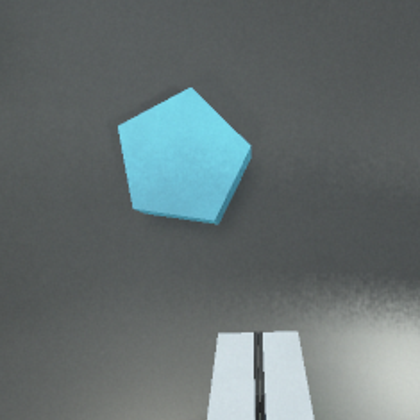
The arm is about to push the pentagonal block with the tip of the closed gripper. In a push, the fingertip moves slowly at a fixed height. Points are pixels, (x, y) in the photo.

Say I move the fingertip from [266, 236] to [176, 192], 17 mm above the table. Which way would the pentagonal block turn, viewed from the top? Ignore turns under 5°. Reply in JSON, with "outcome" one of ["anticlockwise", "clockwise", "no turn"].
{"outcome": "clockwise"}
